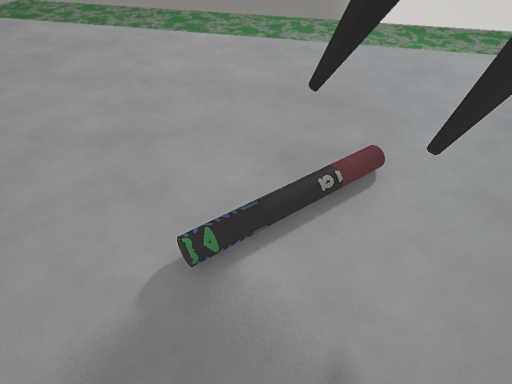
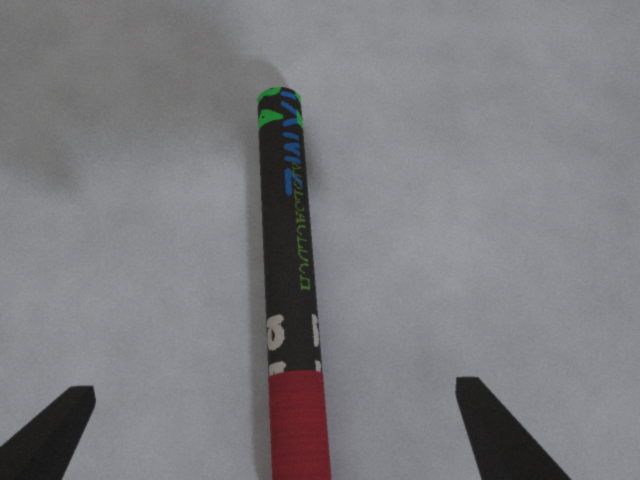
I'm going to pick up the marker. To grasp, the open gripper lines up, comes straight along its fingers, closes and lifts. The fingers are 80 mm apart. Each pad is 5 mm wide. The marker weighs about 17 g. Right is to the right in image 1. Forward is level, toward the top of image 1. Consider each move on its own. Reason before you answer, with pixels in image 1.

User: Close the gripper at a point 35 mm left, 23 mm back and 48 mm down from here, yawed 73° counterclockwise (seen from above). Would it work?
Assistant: Open fingertips: (226, 221) and (355, 197)
Their height above the table: 0 mm
Way in: a finger hits the marker at (351, 158).
Answer: No

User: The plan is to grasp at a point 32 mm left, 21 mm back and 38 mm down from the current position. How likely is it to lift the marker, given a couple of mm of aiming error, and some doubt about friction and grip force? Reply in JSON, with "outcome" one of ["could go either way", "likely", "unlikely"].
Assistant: Open fingertips: (261, 159) and (351, 238)
Their height above the table: 10 mm
Way in: clear.
The fingers overlap it by 11 mm from their tips.
Width at the pads: 15 mm
Once gripped, the pads press on it about 5° from head-on.
Weight: about 17 g
Center of mass: (296, 195)
The pads can hold that.
Answer: {"outcome": "likely"}

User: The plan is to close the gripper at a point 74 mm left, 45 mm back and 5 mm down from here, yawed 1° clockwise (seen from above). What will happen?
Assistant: Open fingertips: (183, 131) and (268, 227)
Their height above the table: 43 mm
Way in: clear.
Between the pads: nothing. They close 36 mm to the side of it.
Answer: The fingers miss it, and close on air.
